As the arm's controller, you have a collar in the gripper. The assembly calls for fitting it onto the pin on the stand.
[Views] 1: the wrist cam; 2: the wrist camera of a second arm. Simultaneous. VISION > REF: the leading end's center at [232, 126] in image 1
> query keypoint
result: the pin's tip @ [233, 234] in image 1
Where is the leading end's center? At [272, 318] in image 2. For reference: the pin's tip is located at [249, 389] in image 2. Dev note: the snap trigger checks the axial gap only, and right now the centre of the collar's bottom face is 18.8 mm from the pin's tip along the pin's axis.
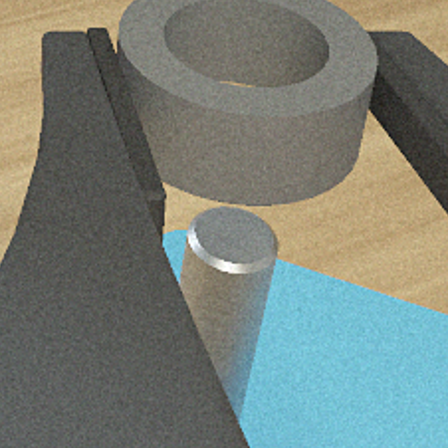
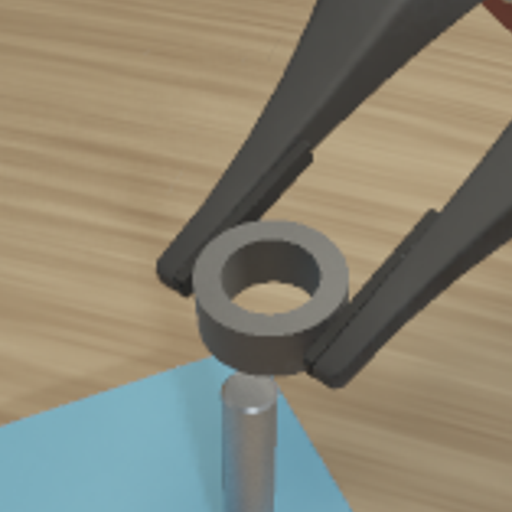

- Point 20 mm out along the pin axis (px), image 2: [249, 312]
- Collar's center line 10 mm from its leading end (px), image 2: [270, 280]
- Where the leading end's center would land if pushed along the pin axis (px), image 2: [271, 390]
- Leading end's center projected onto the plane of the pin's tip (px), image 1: [210, 249]

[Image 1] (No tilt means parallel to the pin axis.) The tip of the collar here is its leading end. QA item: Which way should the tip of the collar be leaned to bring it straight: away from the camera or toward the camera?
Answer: The tip should be leaned 4.2° away from the camera.

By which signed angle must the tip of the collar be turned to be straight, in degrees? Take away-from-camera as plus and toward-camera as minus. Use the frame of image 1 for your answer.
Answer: +4.2°

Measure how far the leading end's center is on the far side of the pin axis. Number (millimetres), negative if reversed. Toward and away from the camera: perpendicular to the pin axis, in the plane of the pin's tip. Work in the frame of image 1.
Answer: -3.2

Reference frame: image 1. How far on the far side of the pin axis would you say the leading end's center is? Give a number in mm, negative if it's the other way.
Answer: -3.2

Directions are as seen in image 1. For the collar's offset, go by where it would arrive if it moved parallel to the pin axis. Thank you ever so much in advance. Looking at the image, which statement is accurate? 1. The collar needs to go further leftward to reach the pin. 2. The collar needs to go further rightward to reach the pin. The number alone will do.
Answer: 2

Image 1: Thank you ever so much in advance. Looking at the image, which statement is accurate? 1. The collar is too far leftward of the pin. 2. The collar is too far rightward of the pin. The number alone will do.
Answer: 1

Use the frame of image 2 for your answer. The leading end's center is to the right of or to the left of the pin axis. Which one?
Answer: Right

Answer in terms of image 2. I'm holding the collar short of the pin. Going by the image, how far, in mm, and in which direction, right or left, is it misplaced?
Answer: 3.9 mm, right
